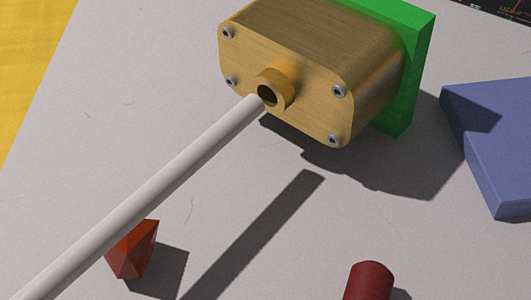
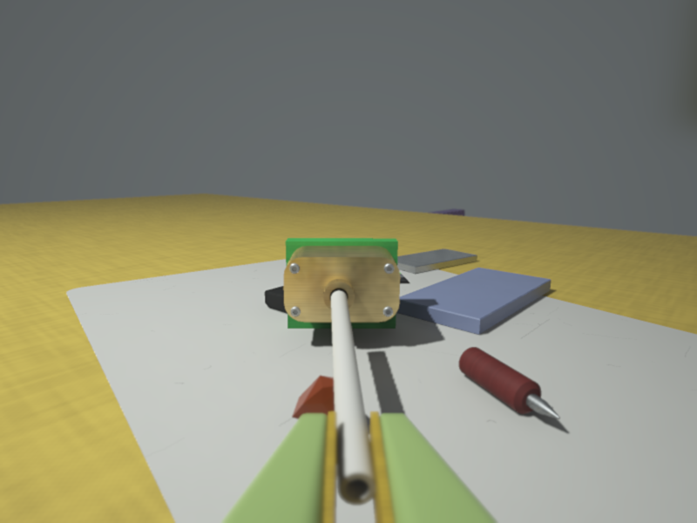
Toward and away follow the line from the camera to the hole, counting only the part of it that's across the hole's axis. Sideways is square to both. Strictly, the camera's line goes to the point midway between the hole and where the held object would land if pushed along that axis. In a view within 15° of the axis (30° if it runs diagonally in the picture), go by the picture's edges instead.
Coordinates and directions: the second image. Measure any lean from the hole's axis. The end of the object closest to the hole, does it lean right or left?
It leans left.
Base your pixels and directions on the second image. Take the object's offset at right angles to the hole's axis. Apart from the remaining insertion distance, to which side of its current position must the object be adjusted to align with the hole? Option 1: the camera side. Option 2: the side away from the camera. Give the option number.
2
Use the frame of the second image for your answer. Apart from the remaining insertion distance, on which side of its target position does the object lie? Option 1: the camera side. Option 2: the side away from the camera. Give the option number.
1
